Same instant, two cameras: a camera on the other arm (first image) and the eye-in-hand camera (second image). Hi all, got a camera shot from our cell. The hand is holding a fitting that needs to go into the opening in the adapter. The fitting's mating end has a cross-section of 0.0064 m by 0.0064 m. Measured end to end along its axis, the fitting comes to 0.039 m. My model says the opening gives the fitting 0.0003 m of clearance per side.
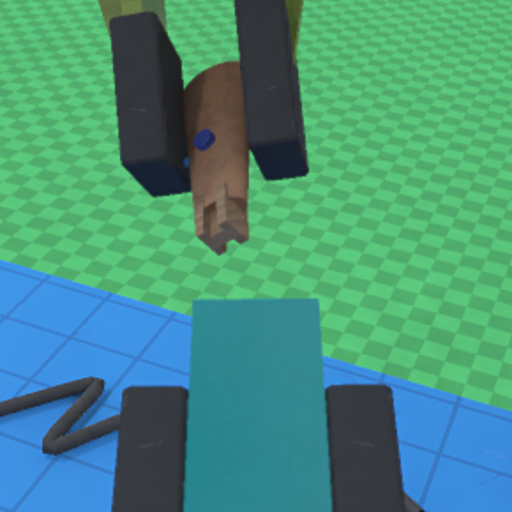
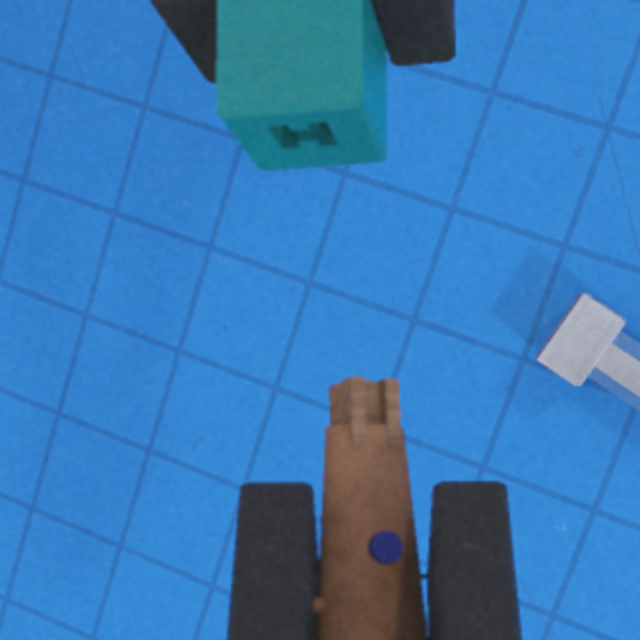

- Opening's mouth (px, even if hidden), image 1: x=255, y=329
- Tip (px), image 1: x=222, y=238
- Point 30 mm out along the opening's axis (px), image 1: x=253, y=183
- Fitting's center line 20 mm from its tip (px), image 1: x=219, y=155
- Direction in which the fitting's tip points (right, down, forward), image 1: [0.02, 0.79, -0.61]
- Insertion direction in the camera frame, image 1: [-0.02, 0.77, -0.63]
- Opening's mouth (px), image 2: x=303, y=135
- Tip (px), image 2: x=363, y=382
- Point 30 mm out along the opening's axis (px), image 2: x=302, y=388
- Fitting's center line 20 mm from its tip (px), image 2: x=369, y=547
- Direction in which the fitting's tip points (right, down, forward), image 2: [-0.03, -0.99, 0.17]
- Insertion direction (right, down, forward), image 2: [0.00, -0.99, 0.13]
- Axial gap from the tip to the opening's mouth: 28 mm
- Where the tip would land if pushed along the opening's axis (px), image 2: x=362, y=162
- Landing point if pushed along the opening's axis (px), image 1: x=219, y=373
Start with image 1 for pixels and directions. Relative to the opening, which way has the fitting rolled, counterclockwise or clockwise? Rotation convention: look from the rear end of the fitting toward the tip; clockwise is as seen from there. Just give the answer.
Clockwise
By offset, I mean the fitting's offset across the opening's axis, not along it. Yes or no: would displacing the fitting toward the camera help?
Yes
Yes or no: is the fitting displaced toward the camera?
No
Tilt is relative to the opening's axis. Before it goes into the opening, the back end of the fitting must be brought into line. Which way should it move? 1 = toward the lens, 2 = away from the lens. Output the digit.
2
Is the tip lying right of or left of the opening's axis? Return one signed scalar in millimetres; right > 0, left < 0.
-5
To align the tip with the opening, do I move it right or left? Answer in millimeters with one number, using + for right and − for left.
+5
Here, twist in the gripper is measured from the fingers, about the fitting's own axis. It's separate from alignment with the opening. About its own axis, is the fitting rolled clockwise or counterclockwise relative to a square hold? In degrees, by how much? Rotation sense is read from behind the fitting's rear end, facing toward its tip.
26 degrees clockwise
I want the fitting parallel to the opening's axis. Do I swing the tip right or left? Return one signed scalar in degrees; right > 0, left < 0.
-2
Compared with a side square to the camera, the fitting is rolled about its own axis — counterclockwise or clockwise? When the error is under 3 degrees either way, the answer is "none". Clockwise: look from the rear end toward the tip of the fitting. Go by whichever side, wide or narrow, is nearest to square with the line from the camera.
Clockwise
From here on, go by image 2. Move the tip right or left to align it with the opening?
Left
